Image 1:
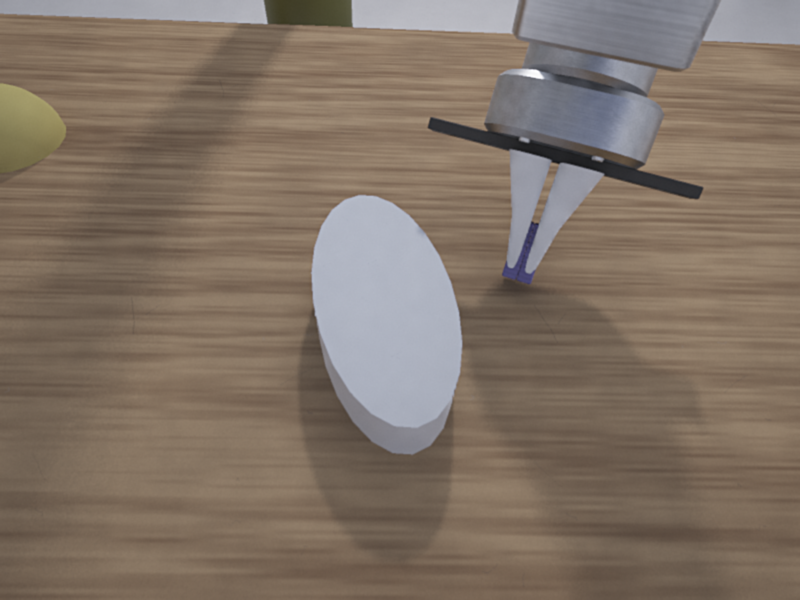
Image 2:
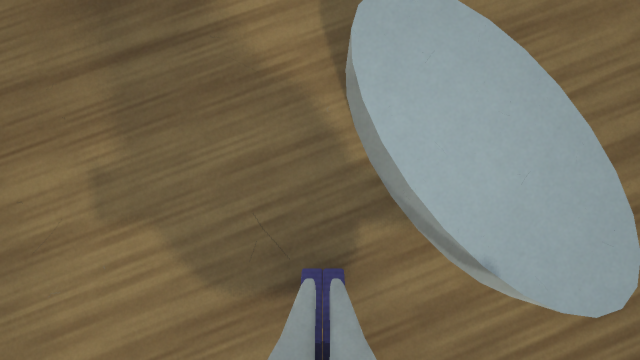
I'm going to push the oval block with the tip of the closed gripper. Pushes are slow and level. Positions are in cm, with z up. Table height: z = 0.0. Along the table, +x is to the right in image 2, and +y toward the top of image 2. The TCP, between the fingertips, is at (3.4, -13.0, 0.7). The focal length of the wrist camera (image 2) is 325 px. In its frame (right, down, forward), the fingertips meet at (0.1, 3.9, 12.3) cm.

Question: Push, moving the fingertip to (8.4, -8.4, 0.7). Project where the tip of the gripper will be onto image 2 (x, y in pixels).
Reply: (445, 163)

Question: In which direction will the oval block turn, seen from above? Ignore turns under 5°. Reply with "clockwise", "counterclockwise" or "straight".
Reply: straight
